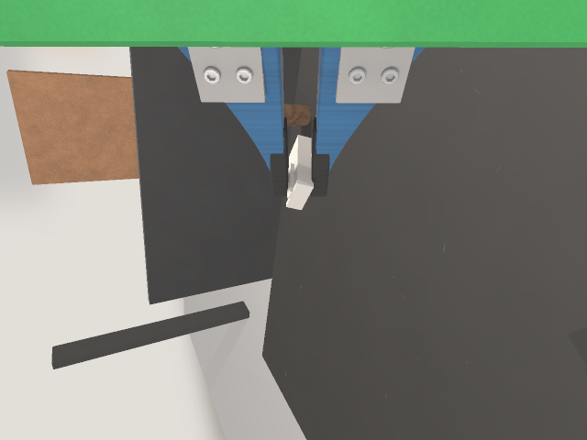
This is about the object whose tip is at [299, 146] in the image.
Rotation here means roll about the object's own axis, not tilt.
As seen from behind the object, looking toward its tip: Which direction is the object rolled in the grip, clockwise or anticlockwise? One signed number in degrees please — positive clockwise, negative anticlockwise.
17.8
